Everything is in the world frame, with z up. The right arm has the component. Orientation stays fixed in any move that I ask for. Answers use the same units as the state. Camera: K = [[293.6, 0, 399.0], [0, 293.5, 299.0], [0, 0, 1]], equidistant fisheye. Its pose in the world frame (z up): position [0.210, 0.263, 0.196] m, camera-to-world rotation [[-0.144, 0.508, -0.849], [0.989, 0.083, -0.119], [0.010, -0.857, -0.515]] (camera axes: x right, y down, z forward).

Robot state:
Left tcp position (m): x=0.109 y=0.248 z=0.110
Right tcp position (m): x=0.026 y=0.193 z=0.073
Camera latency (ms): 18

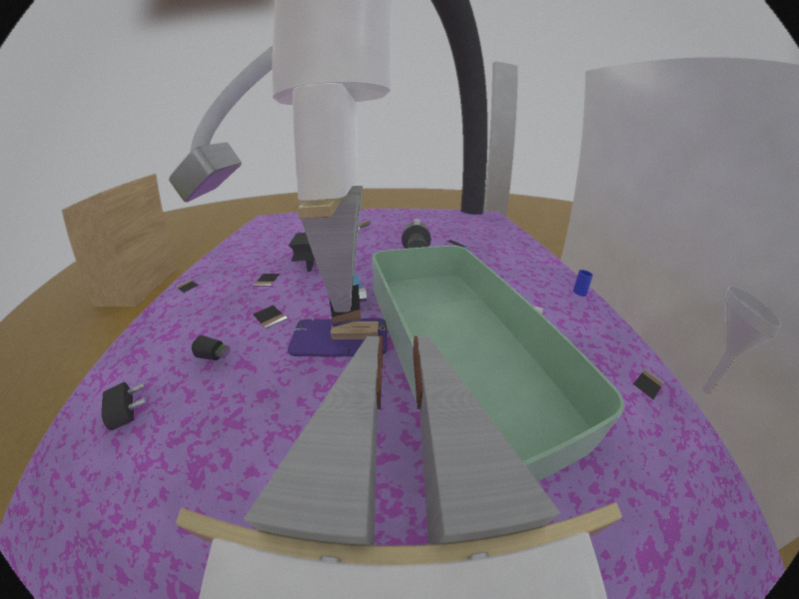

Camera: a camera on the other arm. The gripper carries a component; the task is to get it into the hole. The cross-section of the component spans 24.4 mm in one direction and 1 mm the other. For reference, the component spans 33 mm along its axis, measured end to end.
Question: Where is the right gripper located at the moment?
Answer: x=0.026 y=0.193 z=0.073

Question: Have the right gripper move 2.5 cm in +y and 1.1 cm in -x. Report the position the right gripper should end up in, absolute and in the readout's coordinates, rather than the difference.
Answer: x=0.015 y=0.218 z=0.073
